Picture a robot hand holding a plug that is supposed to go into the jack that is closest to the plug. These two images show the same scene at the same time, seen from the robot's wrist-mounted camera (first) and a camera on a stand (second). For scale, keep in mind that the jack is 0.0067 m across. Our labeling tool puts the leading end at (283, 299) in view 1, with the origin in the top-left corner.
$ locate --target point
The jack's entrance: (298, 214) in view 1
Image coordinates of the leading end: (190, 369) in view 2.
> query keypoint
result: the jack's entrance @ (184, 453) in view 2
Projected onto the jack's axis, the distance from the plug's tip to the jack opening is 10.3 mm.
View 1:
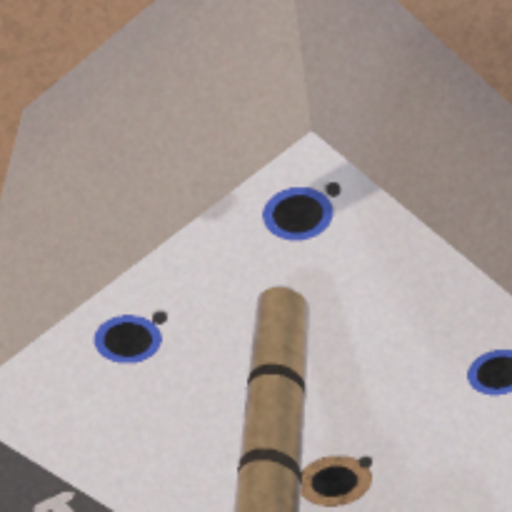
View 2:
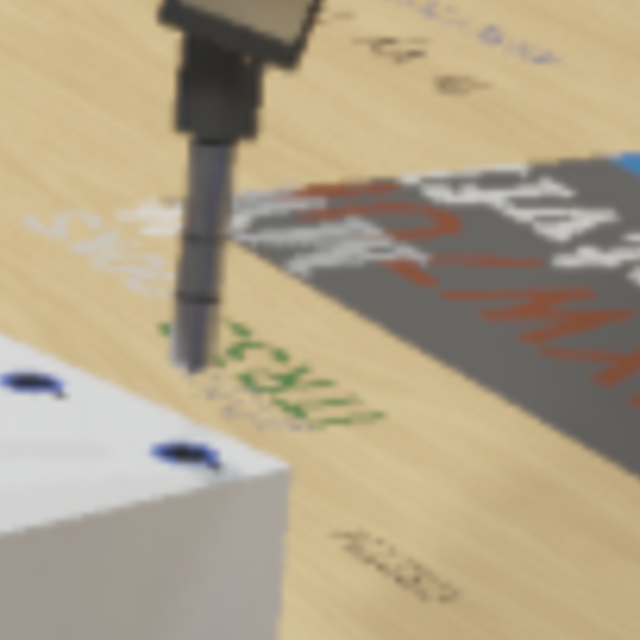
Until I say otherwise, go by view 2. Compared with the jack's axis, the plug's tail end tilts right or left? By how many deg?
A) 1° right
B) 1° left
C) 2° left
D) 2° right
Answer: D
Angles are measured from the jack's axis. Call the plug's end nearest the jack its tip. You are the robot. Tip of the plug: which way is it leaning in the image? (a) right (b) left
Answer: b
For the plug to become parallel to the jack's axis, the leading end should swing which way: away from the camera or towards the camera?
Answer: away
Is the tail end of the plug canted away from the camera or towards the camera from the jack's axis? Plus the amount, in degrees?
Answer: away, 9°
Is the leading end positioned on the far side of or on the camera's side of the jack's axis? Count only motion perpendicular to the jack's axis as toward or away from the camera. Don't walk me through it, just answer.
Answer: far side
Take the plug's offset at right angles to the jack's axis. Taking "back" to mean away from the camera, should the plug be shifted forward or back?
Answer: forward
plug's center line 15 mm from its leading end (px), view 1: (271, 453)
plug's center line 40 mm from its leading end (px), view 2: (222, 56)
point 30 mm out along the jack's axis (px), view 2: (200, 227)
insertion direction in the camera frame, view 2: [-0.05, 0.97, 0.25]
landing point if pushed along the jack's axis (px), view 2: (185, 446)
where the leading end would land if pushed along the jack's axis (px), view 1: (277, 214)
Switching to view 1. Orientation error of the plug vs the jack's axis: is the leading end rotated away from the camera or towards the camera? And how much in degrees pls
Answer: away, 2°
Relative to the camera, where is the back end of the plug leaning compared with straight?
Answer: Toward the camera
